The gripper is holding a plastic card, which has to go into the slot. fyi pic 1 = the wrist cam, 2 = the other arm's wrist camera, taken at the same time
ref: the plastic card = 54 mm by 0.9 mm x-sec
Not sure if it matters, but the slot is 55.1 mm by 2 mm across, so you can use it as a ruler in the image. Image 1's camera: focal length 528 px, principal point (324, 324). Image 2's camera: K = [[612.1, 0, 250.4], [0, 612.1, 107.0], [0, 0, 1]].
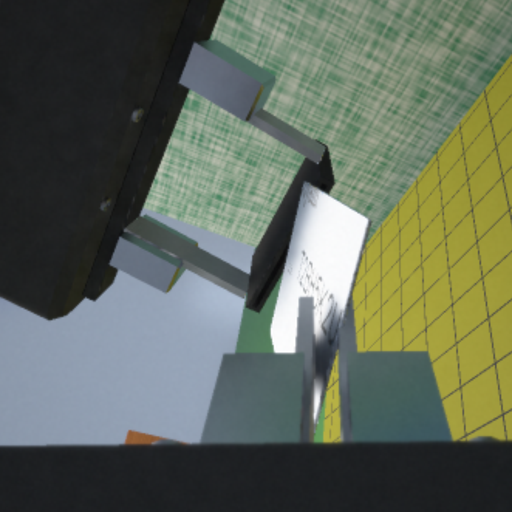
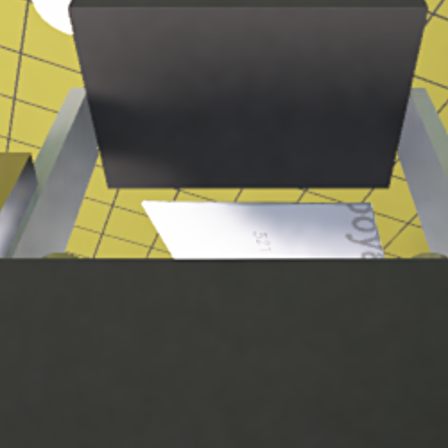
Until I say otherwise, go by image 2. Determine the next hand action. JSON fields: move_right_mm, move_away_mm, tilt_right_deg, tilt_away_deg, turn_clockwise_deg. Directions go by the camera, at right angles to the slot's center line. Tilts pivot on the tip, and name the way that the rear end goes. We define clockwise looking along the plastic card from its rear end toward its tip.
{"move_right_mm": -0.1, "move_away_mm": -0.1, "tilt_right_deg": -16, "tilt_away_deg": 1, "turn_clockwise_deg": 14}
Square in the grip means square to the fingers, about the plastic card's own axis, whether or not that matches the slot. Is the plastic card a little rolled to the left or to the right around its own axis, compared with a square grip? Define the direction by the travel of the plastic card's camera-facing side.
Right
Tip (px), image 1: (287, 259)
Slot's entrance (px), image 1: (287, 249)
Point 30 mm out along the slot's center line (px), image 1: (286, 292)
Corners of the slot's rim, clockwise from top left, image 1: (321, 183), (327, 186), (257, 307), (252, 305)
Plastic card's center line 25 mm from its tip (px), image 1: (296, 277)
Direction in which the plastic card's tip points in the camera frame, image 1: [-0.17, -0.33, 0.93]
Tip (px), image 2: (248, 202)
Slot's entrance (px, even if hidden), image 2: (248, 180)
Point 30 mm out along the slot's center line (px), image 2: (248, 263)
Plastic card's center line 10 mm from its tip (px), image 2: (260, 230)
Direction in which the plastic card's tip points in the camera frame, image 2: [-0.27, -0.74, -0.62]
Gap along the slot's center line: 7.5 mm
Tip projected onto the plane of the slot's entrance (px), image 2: (248, 179)
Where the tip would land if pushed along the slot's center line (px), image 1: (287, 249)
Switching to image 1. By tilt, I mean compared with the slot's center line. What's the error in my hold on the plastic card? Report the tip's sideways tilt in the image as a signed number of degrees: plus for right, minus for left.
-6°
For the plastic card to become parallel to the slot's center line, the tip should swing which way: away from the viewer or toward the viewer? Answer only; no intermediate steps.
Toward
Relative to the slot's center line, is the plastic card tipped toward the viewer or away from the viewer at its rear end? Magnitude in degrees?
Toward, 15 degrees
